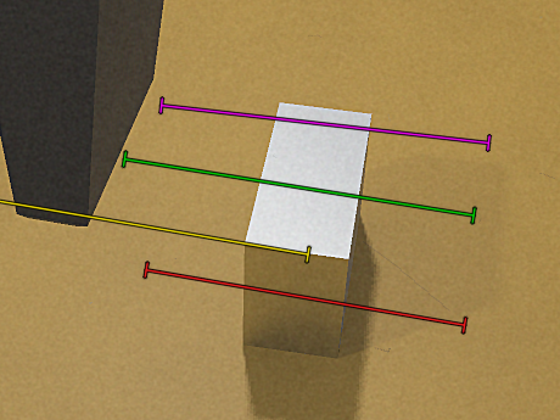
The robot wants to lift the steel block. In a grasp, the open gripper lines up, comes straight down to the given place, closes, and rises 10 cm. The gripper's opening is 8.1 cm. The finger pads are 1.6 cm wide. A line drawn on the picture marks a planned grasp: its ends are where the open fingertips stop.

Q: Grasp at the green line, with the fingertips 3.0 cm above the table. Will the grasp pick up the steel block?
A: Yes
